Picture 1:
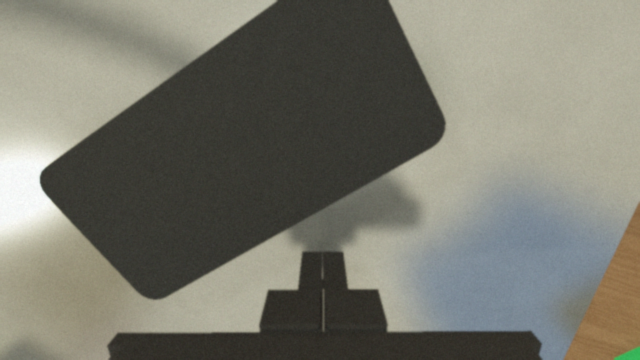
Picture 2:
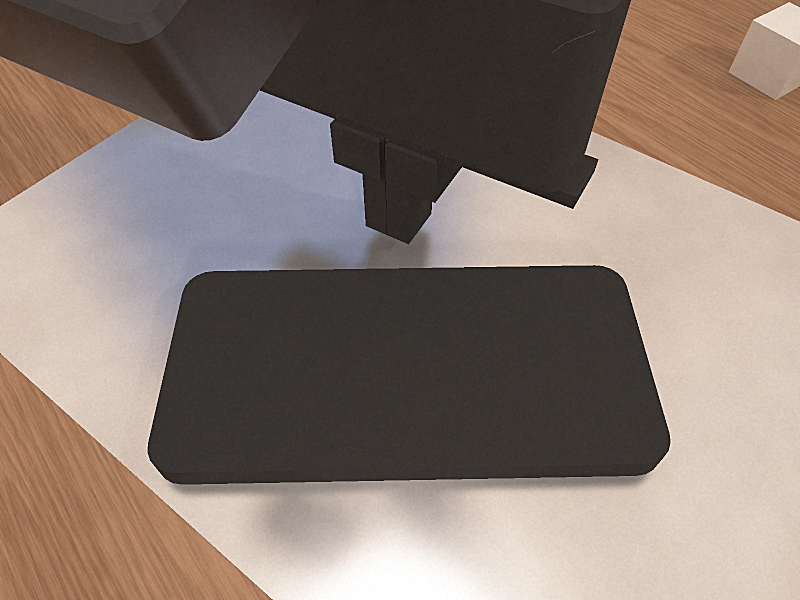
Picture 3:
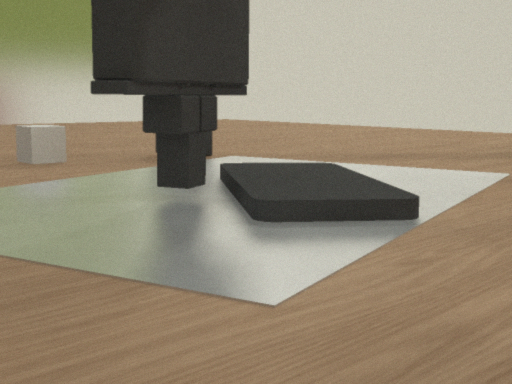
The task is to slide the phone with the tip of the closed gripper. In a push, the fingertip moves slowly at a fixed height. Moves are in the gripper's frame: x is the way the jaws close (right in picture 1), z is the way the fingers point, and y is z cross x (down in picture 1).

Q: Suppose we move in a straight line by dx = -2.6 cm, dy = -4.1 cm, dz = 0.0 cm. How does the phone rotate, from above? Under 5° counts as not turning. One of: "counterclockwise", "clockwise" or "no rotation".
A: no rotation

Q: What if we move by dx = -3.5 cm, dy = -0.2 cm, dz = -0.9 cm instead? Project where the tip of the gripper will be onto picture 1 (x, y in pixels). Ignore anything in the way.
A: [244, 277]

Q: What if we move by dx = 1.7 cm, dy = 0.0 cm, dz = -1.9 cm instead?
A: [362, 293]

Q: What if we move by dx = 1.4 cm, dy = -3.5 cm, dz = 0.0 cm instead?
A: [354, 199]
